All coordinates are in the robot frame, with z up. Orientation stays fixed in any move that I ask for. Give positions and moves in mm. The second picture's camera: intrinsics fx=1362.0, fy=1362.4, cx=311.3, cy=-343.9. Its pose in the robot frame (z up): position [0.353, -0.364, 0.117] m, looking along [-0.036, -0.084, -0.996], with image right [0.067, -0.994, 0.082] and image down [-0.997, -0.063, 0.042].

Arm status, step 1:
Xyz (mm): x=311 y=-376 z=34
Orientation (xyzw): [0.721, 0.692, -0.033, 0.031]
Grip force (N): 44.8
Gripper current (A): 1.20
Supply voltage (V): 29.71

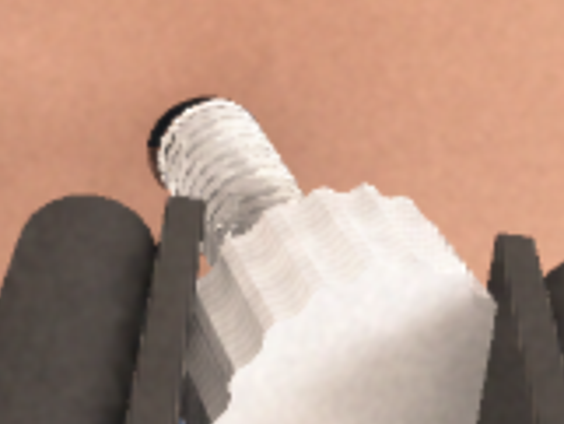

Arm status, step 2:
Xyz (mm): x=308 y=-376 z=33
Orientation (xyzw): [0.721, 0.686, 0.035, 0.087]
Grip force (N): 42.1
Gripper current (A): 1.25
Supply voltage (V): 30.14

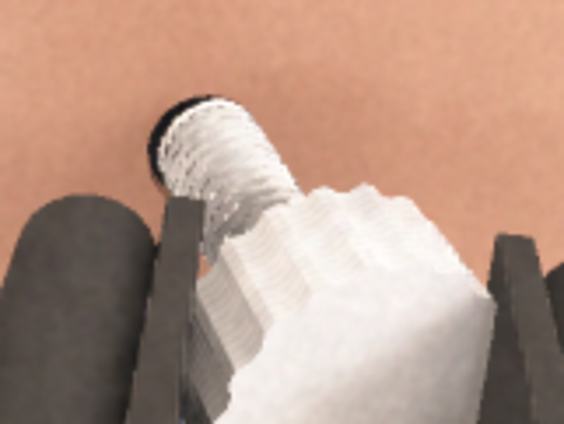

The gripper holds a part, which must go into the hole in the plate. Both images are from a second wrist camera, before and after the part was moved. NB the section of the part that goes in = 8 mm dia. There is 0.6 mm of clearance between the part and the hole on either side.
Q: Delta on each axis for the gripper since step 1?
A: x=-3 y=0 z=-1

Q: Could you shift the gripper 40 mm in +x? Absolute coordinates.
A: x=348 y=-376 z=33
